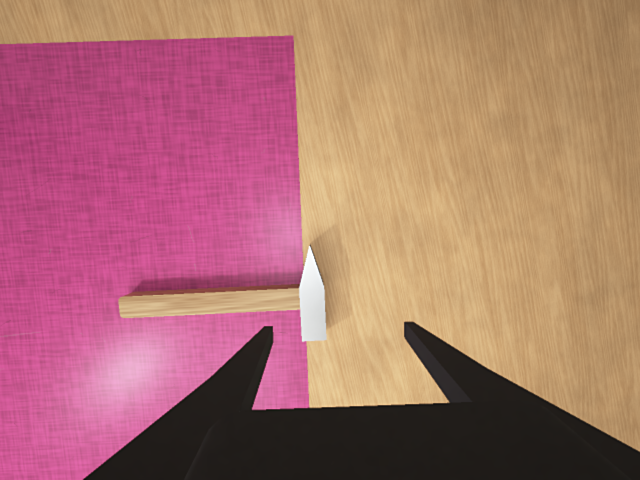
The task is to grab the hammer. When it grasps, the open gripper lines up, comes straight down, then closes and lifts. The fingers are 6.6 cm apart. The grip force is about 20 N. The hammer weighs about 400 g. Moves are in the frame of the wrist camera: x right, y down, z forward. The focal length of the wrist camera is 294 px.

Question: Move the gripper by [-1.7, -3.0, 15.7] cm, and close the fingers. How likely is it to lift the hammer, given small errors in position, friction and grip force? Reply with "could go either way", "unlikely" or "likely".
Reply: could go either way

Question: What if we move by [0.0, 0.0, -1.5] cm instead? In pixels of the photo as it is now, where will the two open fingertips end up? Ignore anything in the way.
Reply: [267, 343] and [413, 339]

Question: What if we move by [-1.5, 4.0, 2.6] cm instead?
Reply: [254, 386] and [365, 382]

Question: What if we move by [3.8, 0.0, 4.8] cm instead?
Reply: [341, 310] and [439, 307]

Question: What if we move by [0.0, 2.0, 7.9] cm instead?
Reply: [289, 326] and [374, 323]

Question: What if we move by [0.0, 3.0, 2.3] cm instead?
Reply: [279, 373] and [392, 369]

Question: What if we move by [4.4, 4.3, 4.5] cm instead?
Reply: [351, 376] and [451, 372]

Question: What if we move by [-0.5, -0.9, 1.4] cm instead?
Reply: [267, 309] and [387, 305]

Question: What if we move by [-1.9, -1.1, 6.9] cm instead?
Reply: [261, 289] and [351, 286]
